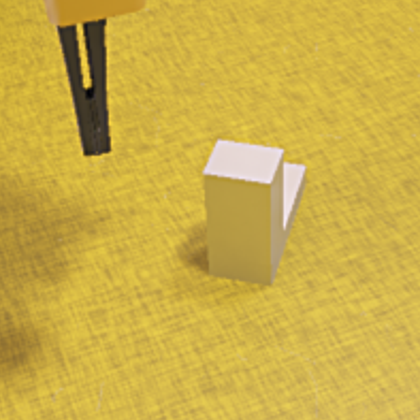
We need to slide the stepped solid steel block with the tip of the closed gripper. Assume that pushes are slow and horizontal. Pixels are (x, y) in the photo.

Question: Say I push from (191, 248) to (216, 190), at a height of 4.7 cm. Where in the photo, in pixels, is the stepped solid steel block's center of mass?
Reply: (251, 210)

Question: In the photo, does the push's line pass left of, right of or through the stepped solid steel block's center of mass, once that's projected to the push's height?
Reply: Left of it

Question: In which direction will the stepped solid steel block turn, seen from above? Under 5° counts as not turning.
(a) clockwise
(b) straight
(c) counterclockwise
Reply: a
